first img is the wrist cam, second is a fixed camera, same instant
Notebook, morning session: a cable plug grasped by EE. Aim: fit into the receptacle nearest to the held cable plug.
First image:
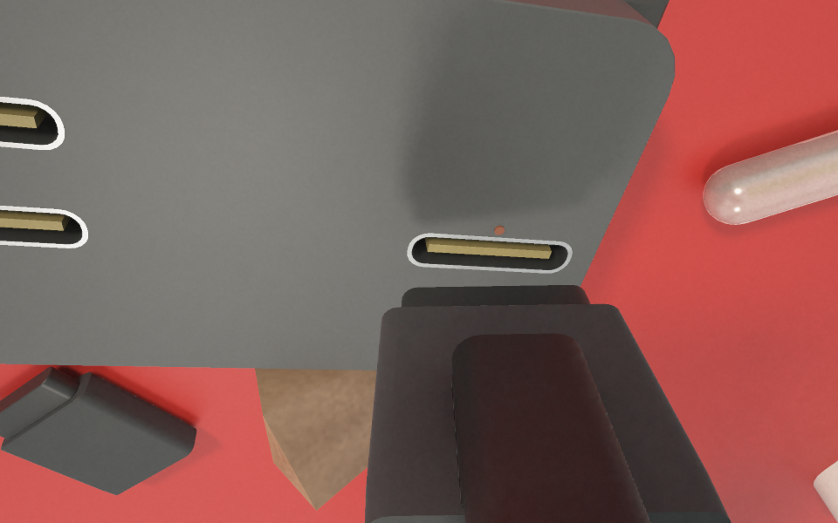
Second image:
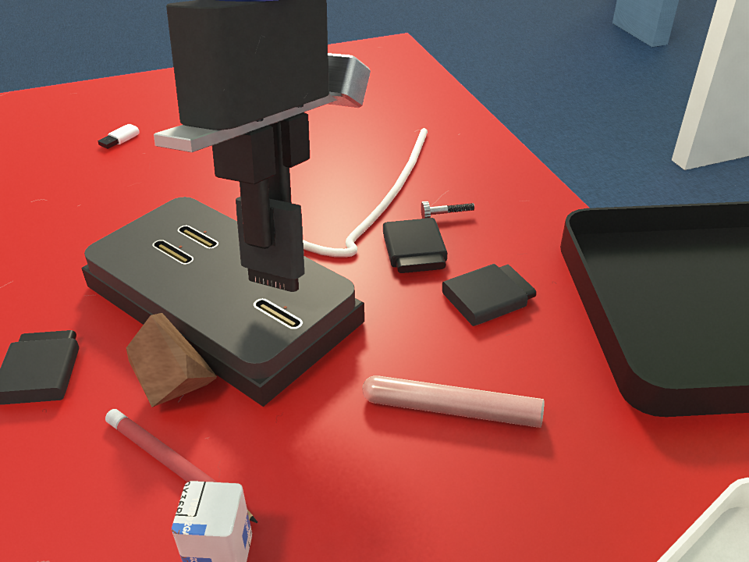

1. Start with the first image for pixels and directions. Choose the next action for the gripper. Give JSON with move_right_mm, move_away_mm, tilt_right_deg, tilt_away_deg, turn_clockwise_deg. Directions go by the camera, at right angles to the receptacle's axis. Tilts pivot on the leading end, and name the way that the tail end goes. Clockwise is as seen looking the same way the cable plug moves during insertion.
{"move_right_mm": 2.2, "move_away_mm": 4.8, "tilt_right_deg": 2, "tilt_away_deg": 14, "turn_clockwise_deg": 10}
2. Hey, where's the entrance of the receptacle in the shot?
[491, 254]
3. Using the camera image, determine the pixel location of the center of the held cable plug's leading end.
[493, 301]
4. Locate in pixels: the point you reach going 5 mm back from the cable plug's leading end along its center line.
[497, 317]
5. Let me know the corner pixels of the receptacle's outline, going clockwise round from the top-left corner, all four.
[415, 235], [571, 245], [560, 270], [409, 262]
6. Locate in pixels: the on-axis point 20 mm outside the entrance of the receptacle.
[514, 325]
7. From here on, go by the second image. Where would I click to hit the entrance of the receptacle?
[277, 313]
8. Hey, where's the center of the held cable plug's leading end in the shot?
[273, 284]
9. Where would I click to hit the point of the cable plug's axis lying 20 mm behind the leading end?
[271, 251]
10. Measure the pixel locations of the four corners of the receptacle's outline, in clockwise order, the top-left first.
[253, 304], [261, 298], [302, 322], [294, 329]
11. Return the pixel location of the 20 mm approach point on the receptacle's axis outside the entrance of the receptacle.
[274, 286]
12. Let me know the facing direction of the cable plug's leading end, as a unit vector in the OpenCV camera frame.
[0.00, 0.90, 0.43]
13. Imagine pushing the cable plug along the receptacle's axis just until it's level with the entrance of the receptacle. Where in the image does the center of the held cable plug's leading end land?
[276, 307]
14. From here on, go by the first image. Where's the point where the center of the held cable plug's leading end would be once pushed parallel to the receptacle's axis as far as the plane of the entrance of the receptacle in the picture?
[475, 240]
